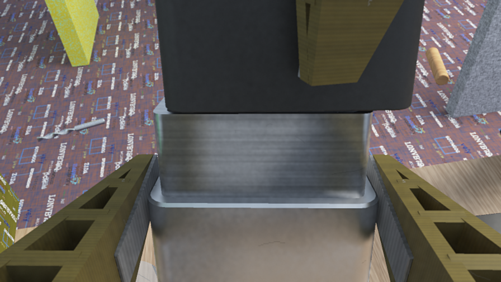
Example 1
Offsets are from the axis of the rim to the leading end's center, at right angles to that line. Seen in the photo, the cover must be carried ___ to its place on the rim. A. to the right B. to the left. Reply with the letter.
B

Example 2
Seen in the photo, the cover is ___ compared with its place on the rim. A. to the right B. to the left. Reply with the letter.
A

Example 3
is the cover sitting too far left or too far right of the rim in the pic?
too far right
